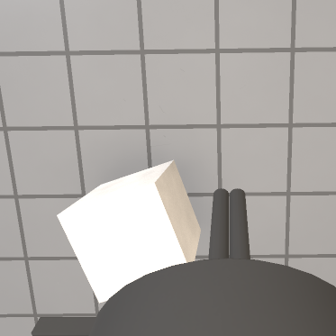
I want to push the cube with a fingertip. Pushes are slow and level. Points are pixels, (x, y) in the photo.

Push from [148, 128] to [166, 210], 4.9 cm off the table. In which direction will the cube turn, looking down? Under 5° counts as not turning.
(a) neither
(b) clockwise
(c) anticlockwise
b
